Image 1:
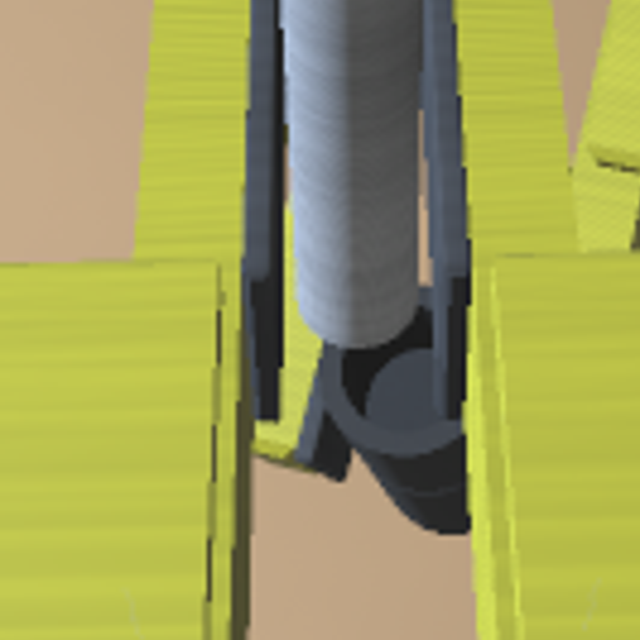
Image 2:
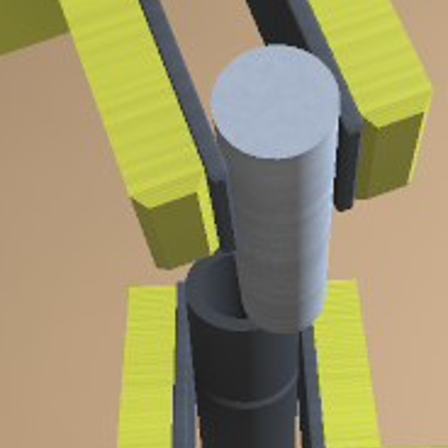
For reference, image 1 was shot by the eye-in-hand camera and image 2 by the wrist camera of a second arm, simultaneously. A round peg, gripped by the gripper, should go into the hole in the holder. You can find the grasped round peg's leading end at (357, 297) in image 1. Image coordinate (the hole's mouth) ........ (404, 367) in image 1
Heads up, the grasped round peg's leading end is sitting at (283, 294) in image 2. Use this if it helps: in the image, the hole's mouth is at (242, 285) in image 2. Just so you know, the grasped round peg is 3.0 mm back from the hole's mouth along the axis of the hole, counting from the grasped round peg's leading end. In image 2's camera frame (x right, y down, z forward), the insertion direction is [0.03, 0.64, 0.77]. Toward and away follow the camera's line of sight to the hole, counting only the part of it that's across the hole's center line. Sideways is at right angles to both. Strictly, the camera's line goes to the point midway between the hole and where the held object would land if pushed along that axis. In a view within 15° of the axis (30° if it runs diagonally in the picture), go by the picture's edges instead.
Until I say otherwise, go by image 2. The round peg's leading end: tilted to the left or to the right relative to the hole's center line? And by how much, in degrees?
right, 1.6°
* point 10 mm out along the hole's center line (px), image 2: (240, 229)
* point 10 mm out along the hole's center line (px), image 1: (388, 336)
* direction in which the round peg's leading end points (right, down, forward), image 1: [0.00, 0.71, 0.71]

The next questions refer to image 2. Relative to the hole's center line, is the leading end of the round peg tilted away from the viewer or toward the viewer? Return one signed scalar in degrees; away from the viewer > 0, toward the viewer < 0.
20.7

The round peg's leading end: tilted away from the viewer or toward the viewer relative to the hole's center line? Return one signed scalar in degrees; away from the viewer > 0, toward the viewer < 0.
20.7
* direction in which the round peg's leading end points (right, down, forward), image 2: [0.06, 0.32, 0.94]
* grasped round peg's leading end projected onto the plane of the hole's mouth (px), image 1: (362, 307)
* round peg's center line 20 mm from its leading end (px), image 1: (354, 141)

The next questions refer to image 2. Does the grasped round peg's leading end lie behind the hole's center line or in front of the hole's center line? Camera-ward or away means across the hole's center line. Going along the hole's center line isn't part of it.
in front

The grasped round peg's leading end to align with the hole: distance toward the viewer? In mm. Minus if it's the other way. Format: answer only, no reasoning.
-4.0
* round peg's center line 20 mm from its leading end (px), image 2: (280, 228)
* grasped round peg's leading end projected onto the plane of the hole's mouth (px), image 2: (282, 309)

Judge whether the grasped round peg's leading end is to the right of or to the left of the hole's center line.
right

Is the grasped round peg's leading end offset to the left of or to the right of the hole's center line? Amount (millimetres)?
right, 4.9 mm

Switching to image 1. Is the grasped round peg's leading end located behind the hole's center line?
yes

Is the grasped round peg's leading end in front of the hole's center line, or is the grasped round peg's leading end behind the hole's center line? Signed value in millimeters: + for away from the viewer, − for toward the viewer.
6.3
